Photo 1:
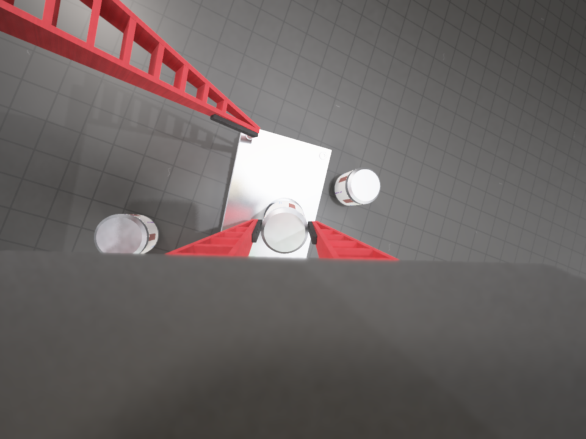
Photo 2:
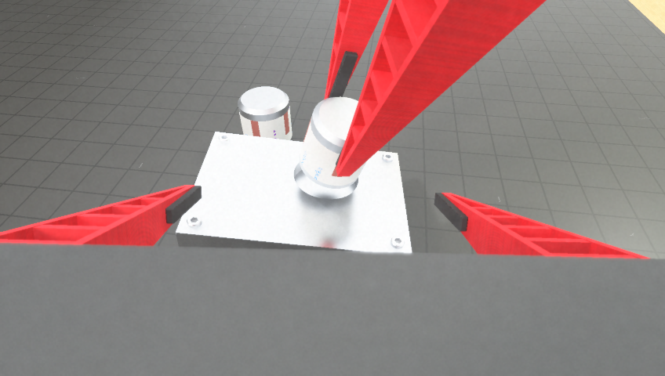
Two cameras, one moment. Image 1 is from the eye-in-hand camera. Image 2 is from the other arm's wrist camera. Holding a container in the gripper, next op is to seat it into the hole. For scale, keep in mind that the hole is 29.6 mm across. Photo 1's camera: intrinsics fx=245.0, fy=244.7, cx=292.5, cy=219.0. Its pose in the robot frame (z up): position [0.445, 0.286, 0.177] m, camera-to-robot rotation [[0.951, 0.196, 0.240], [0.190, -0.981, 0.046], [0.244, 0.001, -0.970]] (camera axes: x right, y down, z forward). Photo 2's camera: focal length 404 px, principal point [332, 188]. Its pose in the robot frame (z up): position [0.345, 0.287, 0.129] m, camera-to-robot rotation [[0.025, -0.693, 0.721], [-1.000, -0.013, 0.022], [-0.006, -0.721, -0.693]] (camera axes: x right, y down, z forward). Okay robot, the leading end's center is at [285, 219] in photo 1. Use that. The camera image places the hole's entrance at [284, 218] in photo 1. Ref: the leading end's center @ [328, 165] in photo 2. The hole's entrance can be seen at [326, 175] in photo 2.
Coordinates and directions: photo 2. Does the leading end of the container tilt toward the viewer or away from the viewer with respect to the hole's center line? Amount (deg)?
Away, 9°

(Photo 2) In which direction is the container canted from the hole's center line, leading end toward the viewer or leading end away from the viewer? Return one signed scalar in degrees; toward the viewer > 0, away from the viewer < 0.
-9

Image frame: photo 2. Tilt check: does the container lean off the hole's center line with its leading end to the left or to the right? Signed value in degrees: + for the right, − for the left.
-9
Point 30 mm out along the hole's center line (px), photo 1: [293, 224]
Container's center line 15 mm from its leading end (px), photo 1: [284, 225]
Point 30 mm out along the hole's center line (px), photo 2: [335, 120]
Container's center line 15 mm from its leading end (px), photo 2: [338, 143]
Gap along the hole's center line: 7 mm
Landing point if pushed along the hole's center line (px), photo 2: [326, 176]
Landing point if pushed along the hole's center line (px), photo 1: [283, 218]

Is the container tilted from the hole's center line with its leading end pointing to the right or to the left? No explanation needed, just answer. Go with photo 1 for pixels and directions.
Right

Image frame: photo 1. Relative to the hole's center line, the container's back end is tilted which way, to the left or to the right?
Left
